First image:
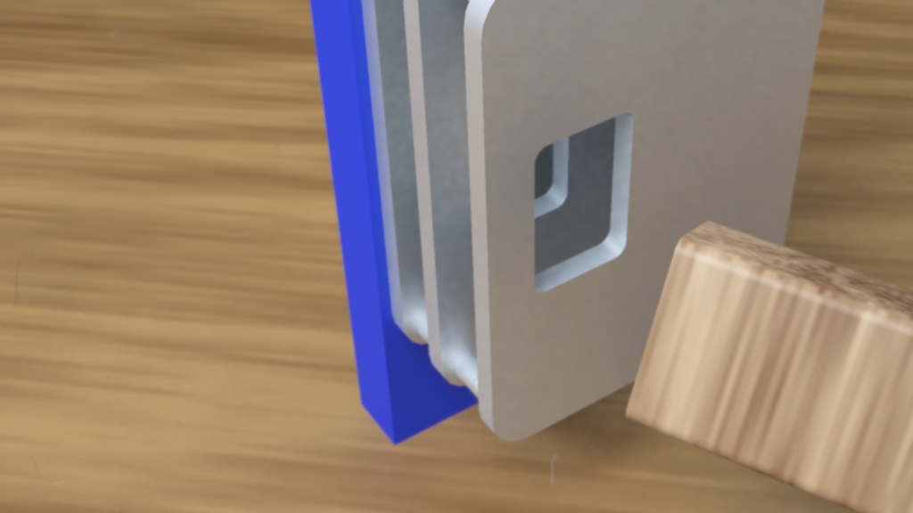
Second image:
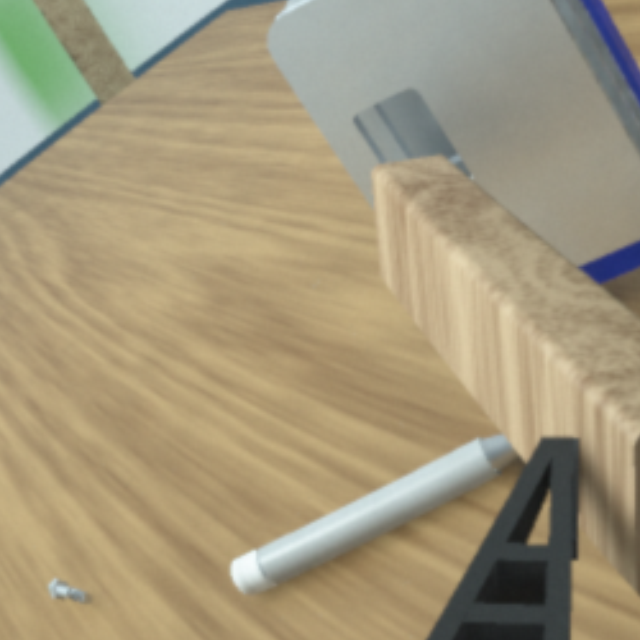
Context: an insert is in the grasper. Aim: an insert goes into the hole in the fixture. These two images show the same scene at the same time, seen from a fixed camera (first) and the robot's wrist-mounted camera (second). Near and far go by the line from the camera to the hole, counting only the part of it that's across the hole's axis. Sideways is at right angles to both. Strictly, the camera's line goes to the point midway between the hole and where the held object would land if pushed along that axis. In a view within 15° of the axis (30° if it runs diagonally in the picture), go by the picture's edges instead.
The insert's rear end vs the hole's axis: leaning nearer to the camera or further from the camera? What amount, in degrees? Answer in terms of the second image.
18.7° nearer

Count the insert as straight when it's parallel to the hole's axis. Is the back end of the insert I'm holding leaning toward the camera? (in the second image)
Yes.

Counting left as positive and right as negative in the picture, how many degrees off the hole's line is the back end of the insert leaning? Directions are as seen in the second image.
-21.4°

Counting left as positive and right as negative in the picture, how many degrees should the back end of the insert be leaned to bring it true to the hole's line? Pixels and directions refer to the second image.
21.4°

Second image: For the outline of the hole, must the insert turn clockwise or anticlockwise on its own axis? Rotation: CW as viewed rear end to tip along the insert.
anticlockwise

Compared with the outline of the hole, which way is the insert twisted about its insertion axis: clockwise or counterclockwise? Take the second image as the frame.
It's twisted clockwise.

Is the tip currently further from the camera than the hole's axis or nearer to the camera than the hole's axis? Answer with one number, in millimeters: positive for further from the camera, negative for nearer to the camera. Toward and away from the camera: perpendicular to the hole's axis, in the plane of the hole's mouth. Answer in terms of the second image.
5.5

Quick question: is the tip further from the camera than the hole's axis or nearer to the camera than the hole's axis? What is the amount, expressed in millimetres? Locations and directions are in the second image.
5.5 mm further

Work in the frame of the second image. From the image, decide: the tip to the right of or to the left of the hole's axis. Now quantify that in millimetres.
5.0 mm right
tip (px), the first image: (668, 318)
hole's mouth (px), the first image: (582, 205)
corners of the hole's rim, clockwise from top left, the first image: (534, 150), (634, 108), (625, 253), (534, 296)
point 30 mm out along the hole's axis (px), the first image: (706, 309)
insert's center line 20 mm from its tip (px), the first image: (793, 365)
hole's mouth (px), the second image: (413, 149)
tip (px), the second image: (414, 219)
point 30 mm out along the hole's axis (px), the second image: (394, 211)
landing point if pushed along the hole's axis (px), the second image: (426, 173)
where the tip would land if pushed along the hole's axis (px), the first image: (579, 241)

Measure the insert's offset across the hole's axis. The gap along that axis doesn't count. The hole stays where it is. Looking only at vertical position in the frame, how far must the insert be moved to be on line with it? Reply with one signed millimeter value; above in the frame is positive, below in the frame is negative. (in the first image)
+4.7 mm
